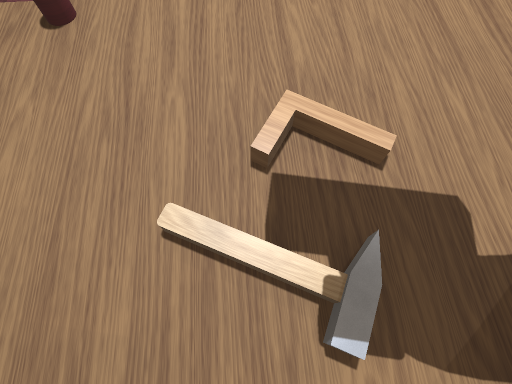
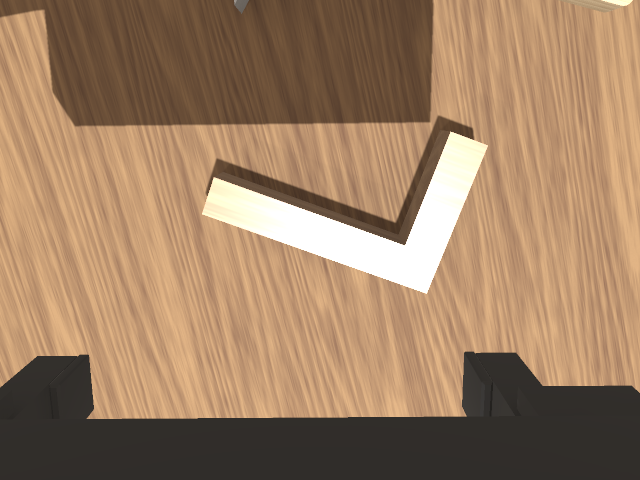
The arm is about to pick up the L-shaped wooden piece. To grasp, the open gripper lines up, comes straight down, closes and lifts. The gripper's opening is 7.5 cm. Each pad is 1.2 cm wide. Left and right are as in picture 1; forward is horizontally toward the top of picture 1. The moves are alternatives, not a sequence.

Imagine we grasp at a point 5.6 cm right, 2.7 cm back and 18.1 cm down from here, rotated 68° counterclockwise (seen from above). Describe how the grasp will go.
The fingers miss it, and close on air.

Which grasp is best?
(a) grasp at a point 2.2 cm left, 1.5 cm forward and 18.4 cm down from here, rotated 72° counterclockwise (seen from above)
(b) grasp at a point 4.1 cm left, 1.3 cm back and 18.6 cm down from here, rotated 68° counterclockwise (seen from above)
(a)

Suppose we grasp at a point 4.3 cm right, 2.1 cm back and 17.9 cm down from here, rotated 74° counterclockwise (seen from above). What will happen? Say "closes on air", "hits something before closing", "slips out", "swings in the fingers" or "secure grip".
secure grip

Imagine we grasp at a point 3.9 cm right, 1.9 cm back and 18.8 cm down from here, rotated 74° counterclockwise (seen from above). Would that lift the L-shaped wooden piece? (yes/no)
yes

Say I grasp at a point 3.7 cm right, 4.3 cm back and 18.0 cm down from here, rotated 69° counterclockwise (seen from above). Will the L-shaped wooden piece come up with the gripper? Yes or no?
No

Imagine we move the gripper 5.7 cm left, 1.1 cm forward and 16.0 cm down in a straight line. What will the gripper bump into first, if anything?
Nothing
